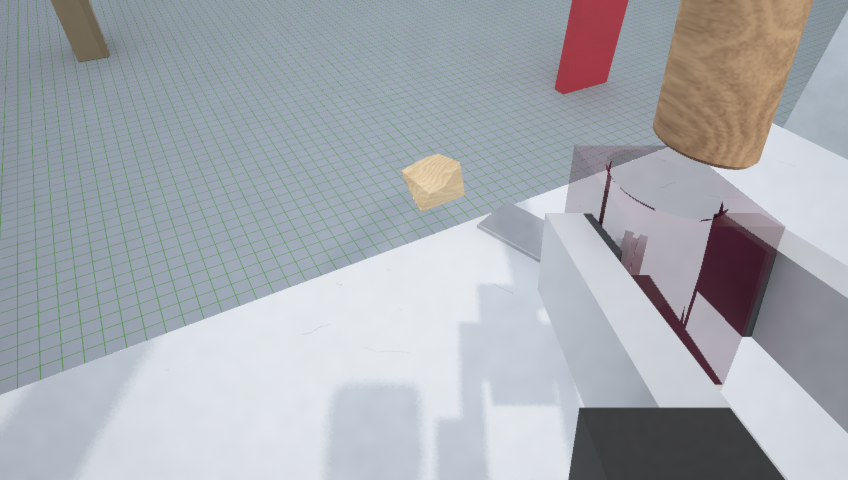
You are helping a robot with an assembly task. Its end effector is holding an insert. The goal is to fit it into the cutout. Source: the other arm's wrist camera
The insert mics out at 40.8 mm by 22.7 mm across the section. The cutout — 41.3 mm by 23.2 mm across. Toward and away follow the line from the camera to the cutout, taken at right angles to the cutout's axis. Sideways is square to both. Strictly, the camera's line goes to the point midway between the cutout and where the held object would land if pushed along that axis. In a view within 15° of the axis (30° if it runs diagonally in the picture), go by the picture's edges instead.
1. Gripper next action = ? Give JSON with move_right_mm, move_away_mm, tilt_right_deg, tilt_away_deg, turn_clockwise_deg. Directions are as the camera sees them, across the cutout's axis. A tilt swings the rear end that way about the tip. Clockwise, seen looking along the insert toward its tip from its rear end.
{"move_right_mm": -6.7, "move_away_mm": -24.2, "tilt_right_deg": 0, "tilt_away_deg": 0, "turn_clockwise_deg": -1}

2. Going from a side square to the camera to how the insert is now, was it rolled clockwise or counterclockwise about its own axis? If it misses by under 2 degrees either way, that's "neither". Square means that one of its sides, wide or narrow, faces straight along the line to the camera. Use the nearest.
counterclockwise
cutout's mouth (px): (662, 179)
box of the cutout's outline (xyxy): [609, 150, 724, 216]
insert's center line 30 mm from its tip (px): (732, 27)
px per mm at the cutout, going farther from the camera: 1.5
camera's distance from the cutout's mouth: 14.3 cm
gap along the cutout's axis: 3 mm
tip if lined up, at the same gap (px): (665, 168)
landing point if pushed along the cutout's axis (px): (698, 153)
